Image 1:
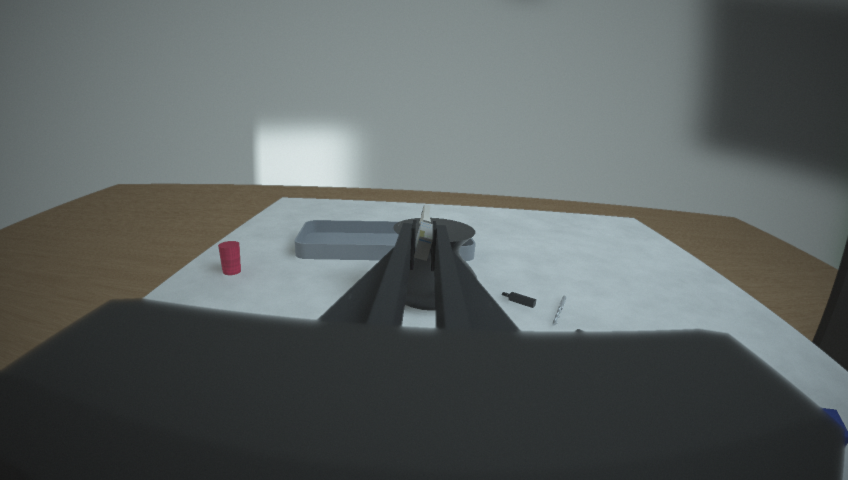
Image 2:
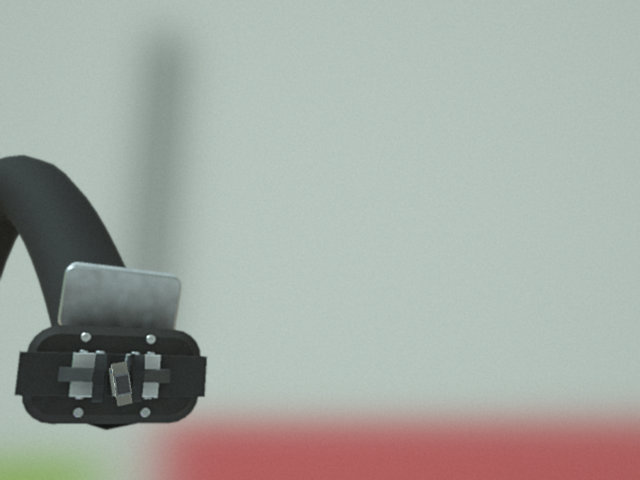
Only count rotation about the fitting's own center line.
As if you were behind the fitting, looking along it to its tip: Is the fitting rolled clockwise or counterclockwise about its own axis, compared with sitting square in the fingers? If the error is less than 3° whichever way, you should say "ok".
clockwise
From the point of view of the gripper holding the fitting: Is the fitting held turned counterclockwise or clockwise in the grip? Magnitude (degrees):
12.7° clockwise
